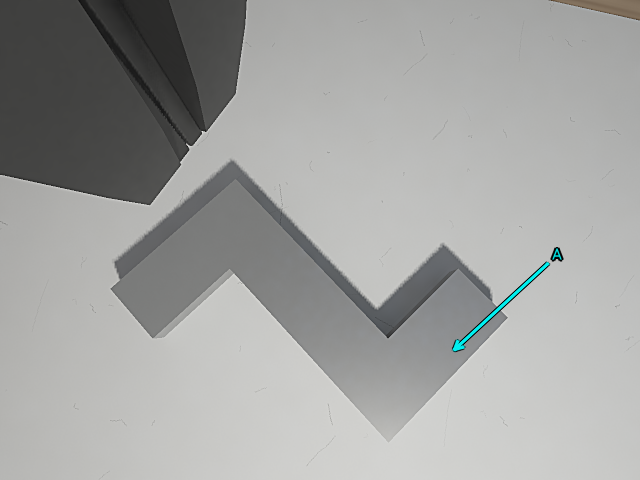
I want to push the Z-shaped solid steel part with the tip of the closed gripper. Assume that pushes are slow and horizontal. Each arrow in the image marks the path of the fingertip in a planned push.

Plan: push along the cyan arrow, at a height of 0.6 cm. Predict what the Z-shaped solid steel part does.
It slides, and turns clockwise by about 15° (seen from above).
